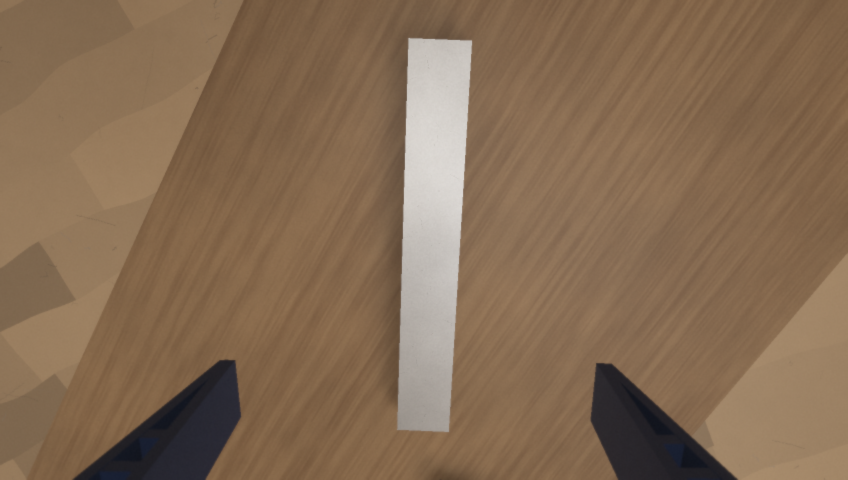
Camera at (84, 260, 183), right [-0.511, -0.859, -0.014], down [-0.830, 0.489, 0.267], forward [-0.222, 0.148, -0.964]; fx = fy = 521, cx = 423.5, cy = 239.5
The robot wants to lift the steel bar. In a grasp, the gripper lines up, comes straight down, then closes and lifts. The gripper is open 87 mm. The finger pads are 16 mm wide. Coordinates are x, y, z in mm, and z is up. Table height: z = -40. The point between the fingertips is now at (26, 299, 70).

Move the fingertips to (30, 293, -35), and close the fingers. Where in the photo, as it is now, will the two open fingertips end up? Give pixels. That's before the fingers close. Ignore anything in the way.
(330, 246) and (529, 248)

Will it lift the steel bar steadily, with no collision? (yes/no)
yes

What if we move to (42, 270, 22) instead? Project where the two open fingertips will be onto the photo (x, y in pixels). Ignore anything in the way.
(336, 231) and (608, 232)

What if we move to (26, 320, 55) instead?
(195, 393) and (507, 397)
